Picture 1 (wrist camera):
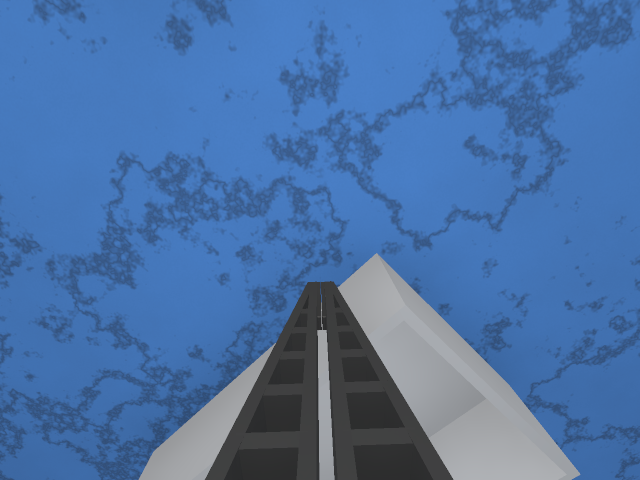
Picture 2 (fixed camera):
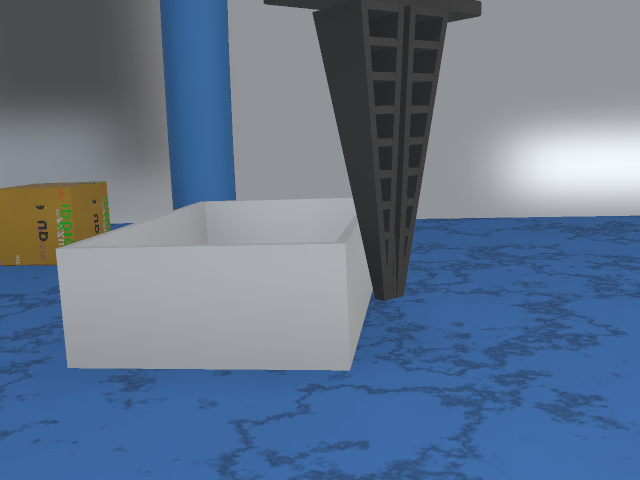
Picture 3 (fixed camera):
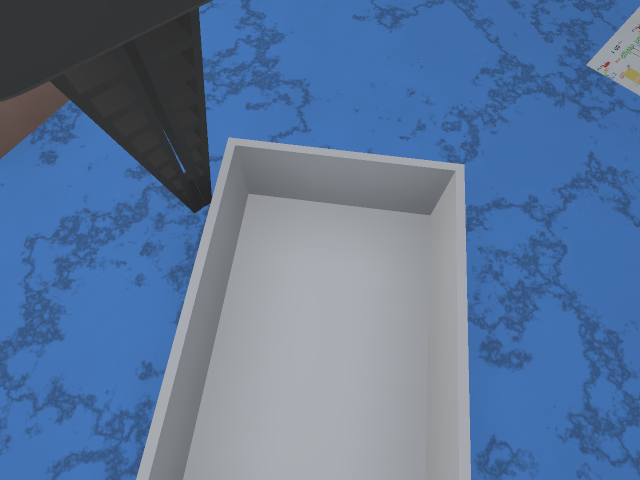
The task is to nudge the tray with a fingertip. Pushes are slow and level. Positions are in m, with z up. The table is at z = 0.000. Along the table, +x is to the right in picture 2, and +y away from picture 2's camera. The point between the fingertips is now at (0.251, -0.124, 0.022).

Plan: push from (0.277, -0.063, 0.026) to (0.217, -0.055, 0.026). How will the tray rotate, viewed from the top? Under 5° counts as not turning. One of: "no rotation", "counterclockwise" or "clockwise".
no rotation
